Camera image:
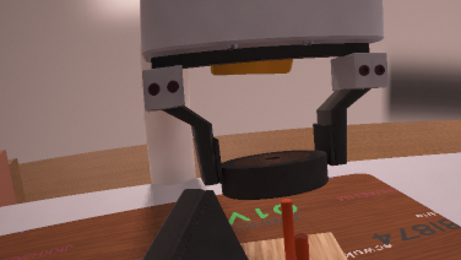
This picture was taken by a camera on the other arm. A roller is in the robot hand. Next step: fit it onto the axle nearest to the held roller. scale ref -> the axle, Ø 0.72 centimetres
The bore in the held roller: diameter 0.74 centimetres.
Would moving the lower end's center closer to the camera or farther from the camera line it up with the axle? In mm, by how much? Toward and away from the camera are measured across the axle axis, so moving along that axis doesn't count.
Farther, 2 mm
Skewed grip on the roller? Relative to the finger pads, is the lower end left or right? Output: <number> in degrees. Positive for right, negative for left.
0
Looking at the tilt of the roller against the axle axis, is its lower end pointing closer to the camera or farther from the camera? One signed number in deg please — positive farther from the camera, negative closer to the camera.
-7
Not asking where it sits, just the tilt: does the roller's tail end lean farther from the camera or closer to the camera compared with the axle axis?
Farther
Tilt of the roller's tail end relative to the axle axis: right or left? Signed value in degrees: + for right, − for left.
-3
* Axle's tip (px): (301,235)
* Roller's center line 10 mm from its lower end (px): (273,166)
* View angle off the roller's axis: 79 deg
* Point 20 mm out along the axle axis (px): (298,197)
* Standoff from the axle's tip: 27 mm
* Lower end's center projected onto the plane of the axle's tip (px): (279,238)
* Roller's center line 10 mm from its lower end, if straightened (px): (274,166)
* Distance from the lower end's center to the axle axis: 11 mm
